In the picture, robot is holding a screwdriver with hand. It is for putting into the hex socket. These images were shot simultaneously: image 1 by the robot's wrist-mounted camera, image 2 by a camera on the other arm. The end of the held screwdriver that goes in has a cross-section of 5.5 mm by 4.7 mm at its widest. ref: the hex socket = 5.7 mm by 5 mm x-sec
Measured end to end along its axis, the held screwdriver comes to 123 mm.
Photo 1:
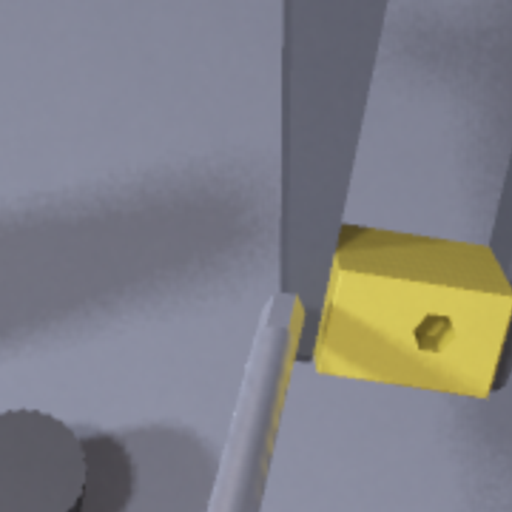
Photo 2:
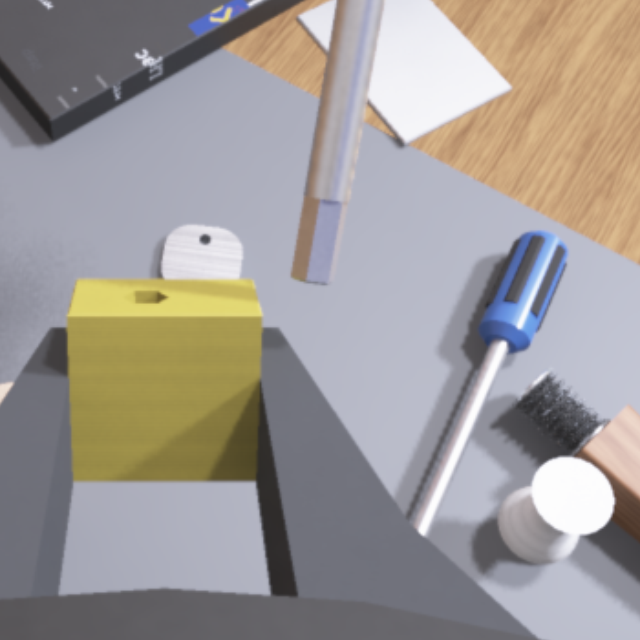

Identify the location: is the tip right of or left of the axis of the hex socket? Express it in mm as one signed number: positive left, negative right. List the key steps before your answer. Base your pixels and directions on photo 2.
Tip at [311, 281], hex socket at [145, 297]
Gap along the axis ≈ 2.3 mm
Pushed straight in, it lands at [310, 299]
Its miss has a component of 164.8 px right
Scale that way ≈ 8.18 px/mm
Offset = 164.8 / 8.18 = 20.1 mm
So: -20.1

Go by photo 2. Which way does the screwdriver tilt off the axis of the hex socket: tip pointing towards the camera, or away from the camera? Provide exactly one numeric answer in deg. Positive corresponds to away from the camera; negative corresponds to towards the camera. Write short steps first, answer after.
If it were straight, the screwdriver would be seen about 73° from end-on
It's seen about 83° from end-on
Its tail end leans 83 - 73 = 10° away from the camera, so its tip points towards the camera
So: -10

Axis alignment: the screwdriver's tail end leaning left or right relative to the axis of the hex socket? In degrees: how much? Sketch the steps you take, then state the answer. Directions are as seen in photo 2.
Tip at [311, 281]
30 mm back along its center line: [356, 22]
If it were straight, that would be at [326, 19]
The difference has a component of 34.3 px right
At about 8.99 px/mm, that's 34.3 / 8.99 = 3.8 mm
Its tail end leans asin(3.8 / 30) = 7° that way, so its tip points left
So: Right, 7 deg
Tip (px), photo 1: [284, 309]
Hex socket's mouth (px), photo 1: [434, 333]
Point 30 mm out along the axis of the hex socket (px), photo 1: [469, 423]
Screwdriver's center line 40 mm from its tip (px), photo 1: [242, 474]
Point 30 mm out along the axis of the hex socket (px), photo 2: [144, 41]
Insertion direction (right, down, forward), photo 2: [0.00, 0.92, 0.39]
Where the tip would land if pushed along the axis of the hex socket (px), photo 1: [283, 303]

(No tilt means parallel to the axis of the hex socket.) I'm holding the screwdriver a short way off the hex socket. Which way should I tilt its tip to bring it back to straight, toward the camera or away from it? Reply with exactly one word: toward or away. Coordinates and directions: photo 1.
away
